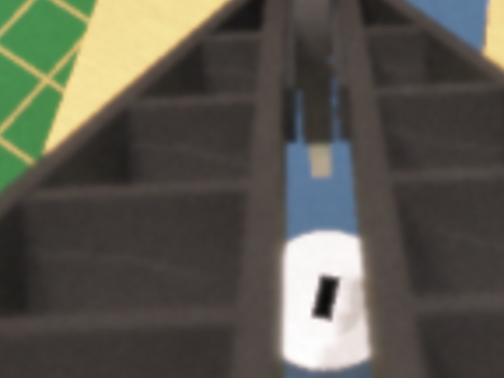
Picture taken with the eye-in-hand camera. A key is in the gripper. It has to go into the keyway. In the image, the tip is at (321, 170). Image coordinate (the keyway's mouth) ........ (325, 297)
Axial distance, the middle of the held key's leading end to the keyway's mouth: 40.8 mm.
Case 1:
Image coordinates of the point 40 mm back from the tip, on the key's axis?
(312, 7)
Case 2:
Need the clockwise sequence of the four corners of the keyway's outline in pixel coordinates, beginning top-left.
(320, 273), (341, 277), (331, 322), (310, 318)
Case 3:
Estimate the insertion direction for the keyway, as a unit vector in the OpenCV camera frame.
[0.03, 0.64, 0.77]
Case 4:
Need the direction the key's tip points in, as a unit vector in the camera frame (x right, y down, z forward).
[0.02, 0.63, 0.78]
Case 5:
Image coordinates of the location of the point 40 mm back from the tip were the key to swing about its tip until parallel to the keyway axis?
(308, 2)
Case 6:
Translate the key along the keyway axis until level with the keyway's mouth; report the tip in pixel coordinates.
(331, 296)
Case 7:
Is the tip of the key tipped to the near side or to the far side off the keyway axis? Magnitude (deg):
far side, 1°
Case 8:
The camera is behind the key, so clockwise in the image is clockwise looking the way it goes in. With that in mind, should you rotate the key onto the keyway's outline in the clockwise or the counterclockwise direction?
Rotate it in the clockwise direction.
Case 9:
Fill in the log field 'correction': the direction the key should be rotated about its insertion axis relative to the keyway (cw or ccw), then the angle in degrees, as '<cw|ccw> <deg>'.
cw 14
